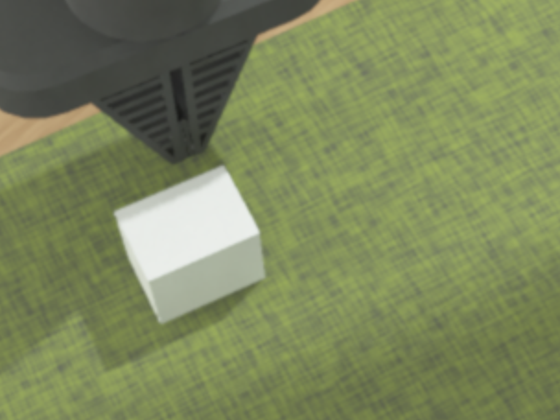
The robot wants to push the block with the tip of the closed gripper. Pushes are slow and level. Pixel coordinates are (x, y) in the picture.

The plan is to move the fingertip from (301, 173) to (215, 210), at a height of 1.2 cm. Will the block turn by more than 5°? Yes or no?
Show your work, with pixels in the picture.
In the picture, it goes mostly left.
The center of mass is at (191, 245). Projected to the push's height, it's at (193, 254).
The push's line passes above the center of mass.
Pushing left, above the center of mass, turns it counterclockwise.
Answer: Yes
